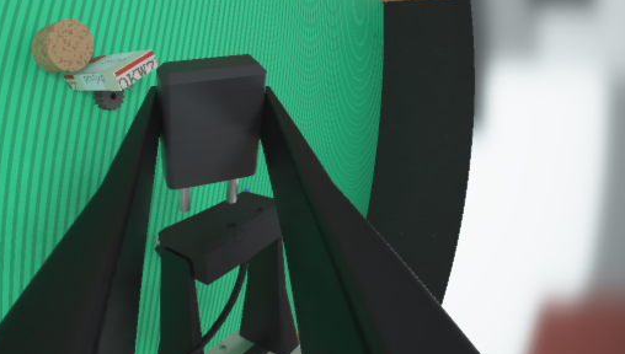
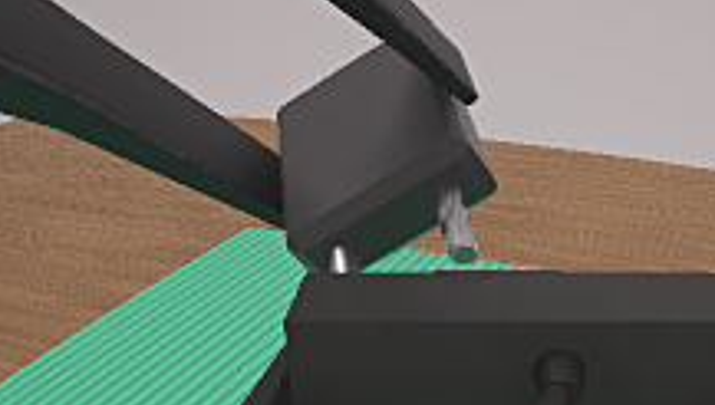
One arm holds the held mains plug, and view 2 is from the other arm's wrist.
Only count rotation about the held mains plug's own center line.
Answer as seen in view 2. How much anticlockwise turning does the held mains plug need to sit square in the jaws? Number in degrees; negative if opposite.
15
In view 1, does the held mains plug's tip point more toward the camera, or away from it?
away
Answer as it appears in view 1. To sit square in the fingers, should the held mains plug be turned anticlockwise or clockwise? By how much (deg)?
clockwise, 15°
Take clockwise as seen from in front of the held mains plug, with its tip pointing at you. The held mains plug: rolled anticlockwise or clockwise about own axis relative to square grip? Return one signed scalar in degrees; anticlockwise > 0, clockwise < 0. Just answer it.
-15
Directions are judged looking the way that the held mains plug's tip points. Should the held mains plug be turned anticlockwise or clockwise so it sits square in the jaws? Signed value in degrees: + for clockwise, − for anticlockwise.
15
